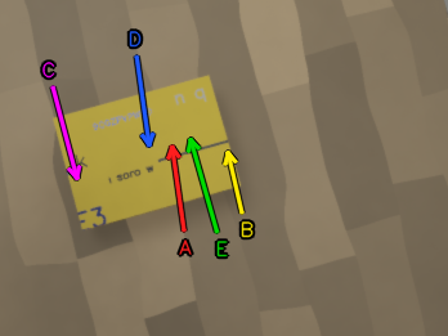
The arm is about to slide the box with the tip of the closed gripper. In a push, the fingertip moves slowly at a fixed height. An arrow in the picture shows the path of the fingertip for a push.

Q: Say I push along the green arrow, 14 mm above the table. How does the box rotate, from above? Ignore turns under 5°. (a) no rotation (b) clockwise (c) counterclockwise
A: c
